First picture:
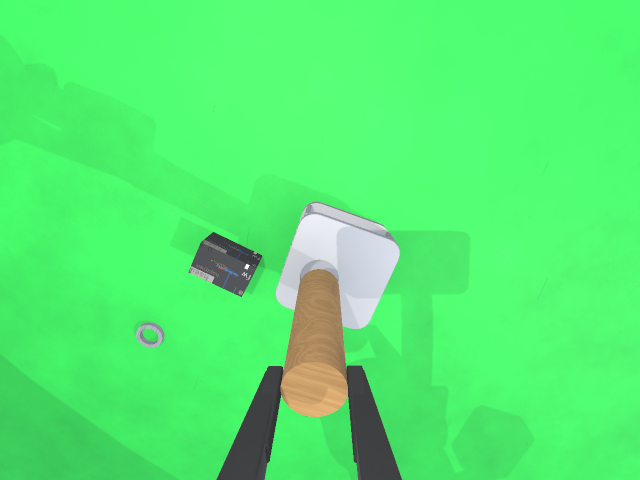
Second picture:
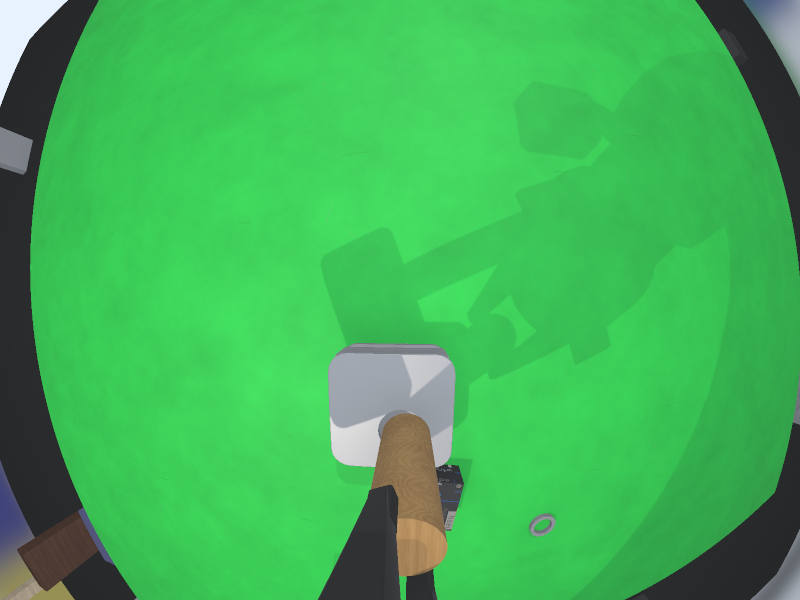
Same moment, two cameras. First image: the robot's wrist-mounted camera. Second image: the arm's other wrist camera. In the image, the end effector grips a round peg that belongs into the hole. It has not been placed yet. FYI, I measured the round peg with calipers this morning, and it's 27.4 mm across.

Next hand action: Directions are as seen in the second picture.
Shift the round peg 3.0 mm to the left and 1.2 mm away from the viewer. Then slide it straight in.
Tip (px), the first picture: (319,287)
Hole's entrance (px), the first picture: (319,277)
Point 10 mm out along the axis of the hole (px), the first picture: (318,283)
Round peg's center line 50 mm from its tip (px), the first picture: (317,328)
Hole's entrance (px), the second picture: (401,431)
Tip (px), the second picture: (406,435)
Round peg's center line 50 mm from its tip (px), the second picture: (405,480)
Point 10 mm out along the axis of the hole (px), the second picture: (400,437)
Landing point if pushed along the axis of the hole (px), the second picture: (406,429)
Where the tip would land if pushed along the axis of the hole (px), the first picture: (319,281)
